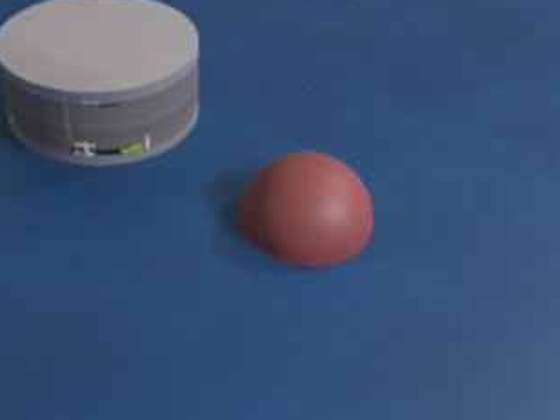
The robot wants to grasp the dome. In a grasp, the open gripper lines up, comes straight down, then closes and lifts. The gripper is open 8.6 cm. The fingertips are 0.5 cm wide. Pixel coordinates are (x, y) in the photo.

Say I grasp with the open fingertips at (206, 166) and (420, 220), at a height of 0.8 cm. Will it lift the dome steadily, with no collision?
Yes.
